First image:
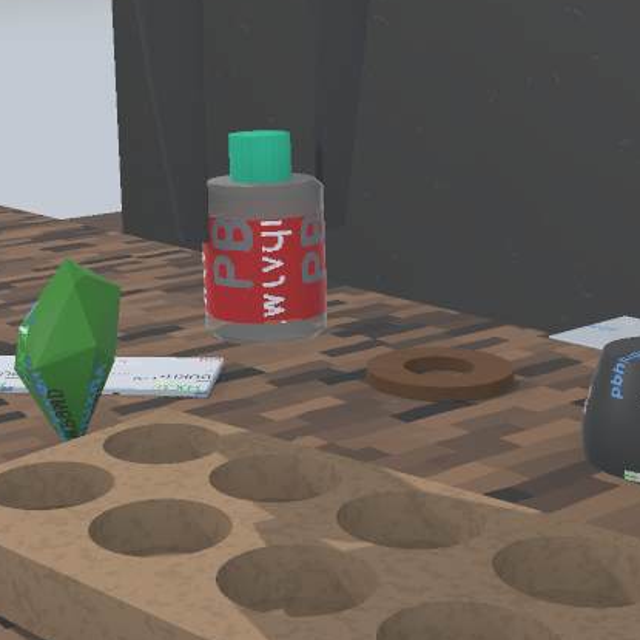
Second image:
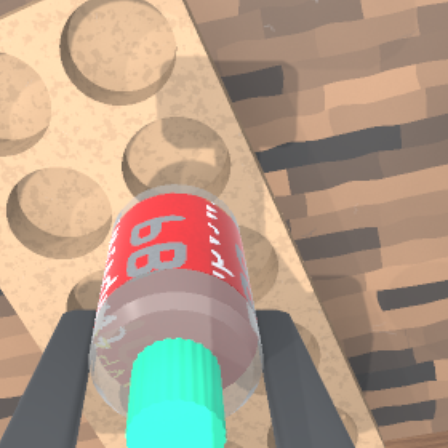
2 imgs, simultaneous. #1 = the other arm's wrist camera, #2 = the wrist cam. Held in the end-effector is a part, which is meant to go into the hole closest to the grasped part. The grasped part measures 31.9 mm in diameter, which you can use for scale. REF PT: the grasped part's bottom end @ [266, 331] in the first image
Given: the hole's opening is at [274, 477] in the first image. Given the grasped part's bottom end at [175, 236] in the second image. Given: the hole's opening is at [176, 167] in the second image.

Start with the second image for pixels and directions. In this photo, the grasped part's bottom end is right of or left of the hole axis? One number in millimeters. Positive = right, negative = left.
-0.1
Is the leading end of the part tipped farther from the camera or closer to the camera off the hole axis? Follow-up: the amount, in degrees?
Closer, 0.1 deg
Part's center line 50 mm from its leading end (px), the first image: [259, 143]
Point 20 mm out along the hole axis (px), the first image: [271, 403]
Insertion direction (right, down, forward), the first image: [0.05, 0.99, 0.09]
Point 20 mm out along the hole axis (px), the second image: [176, 200]
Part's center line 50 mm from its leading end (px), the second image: [176, 423]
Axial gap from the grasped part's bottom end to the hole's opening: 39.1 mm
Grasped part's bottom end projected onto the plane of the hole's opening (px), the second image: [175, 163]
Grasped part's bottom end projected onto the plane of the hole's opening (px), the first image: [271, 475]
